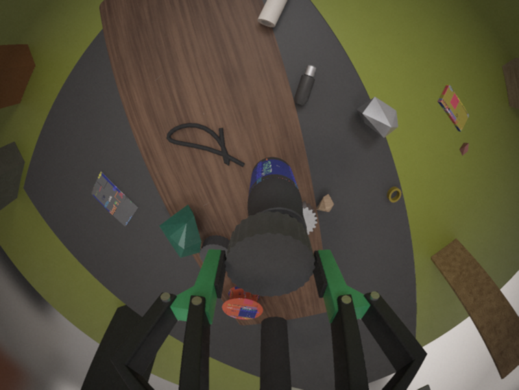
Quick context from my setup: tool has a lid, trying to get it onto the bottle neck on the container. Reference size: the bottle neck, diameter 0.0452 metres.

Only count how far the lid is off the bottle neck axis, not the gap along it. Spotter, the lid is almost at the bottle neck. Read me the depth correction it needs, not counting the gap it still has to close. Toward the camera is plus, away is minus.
-9 mm
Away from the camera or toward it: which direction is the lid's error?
Toward the camera.
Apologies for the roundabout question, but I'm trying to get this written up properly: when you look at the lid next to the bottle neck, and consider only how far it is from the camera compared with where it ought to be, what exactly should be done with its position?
Move it farther from the camera
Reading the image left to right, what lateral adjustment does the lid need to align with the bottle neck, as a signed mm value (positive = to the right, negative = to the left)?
+6 mm
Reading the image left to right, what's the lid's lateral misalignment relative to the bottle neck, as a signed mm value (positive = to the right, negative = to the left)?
-6 mm
